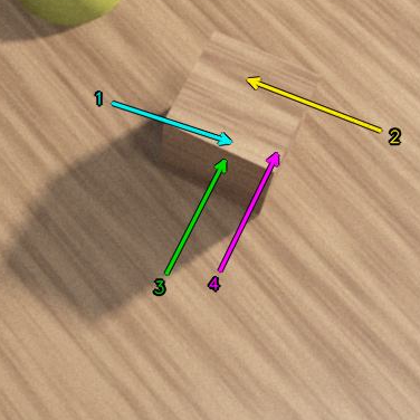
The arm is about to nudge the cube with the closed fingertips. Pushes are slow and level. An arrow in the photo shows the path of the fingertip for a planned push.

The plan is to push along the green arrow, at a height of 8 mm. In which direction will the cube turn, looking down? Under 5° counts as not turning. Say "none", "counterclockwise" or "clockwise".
none
